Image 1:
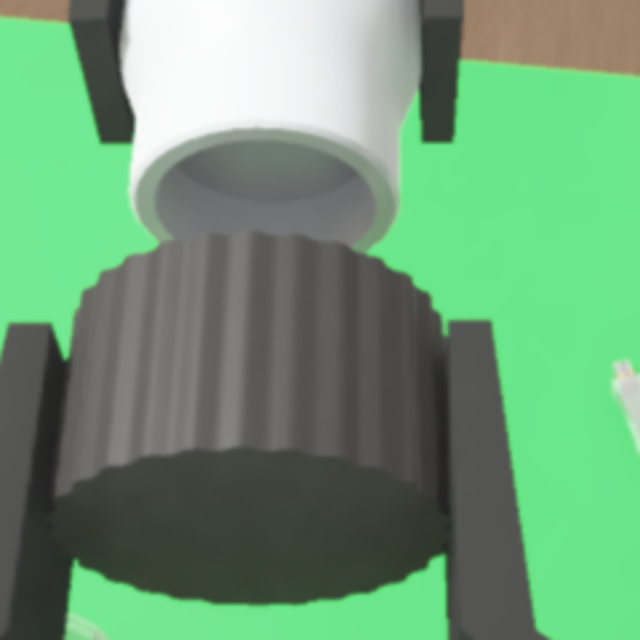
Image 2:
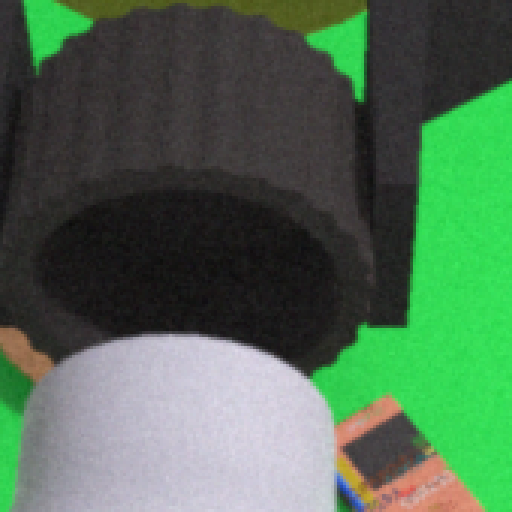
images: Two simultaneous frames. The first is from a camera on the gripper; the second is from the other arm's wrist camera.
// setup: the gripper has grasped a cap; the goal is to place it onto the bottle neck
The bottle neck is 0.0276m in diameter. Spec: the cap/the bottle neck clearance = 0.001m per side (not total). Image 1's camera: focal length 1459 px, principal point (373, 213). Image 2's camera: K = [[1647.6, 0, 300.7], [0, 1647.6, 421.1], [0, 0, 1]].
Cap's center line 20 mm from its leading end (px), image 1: (251, 531)
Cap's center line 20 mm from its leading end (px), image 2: (194, 142)
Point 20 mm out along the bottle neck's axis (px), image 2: (188, 255)
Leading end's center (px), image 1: (259, 334)
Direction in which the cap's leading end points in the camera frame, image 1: [-0.01, -0.82, 0.57]
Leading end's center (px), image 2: (186, 296)
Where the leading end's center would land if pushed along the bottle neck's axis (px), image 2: (180, 426)
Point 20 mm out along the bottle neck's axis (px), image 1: (257, 381)
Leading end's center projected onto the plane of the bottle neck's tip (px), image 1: (265, 208)
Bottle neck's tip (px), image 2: (180, 426)
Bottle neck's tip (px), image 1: (265, 208)

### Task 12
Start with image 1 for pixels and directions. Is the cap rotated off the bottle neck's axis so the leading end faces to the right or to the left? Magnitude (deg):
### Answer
0°
